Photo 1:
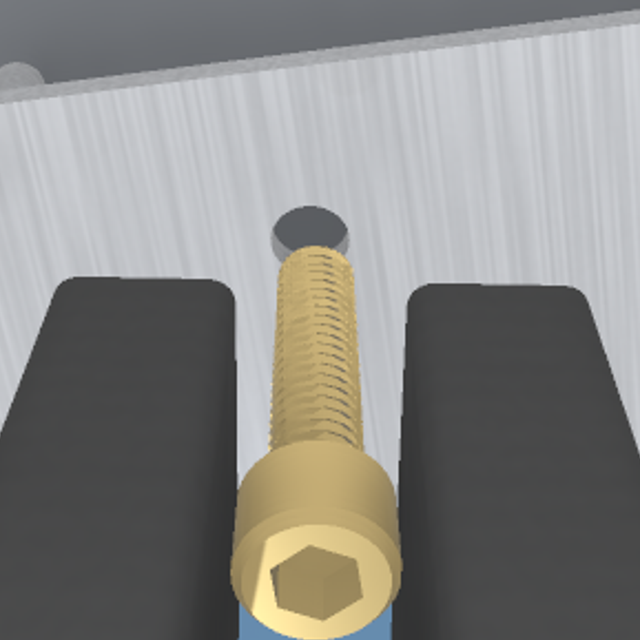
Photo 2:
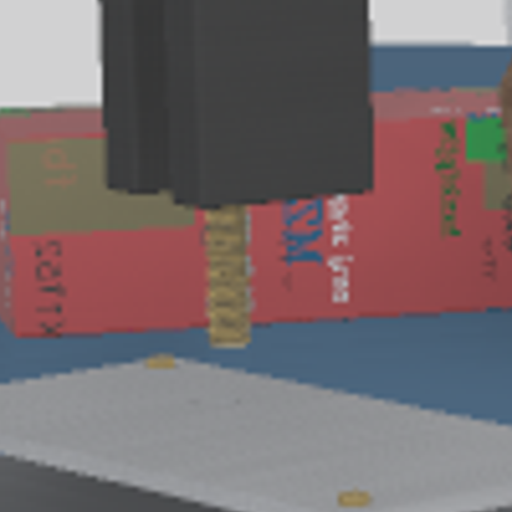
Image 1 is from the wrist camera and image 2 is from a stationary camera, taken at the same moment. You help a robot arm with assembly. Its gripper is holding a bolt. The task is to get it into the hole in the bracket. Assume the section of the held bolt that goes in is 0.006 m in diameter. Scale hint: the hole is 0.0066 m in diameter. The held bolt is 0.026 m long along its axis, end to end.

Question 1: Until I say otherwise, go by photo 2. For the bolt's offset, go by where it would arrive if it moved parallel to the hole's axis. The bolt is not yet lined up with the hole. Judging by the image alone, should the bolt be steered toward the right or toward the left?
Toward the left
